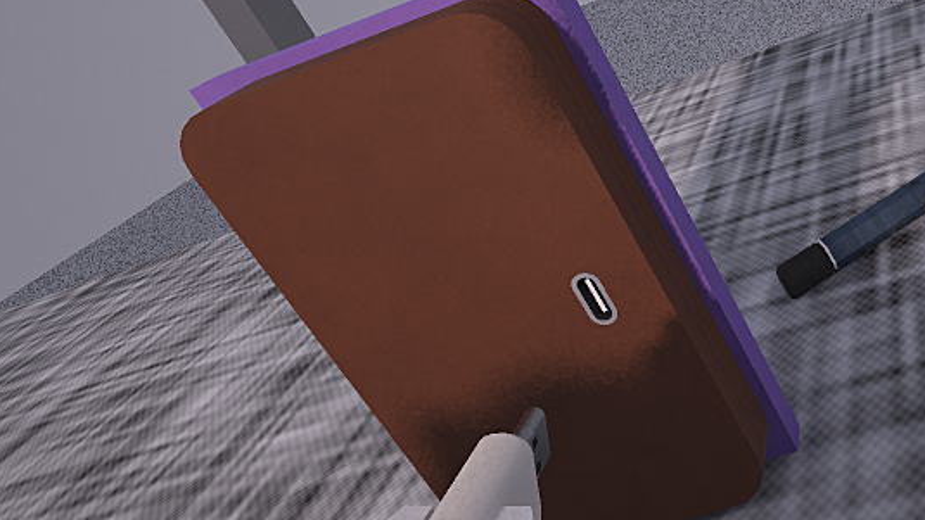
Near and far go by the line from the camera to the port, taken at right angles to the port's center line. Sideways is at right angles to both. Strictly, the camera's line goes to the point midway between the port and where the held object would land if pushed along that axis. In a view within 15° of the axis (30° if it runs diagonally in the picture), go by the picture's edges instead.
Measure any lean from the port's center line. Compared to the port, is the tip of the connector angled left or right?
Right.
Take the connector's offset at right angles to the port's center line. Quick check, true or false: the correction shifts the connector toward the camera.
False
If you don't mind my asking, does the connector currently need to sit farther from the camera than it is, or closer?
farther
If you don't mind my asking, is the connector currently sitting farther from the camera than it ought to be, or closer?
closer
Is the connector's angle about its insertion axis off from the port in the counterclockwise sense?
No.
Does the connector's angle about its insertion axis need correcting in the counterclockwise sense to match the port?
Yes.
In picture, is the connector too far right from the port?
Yes
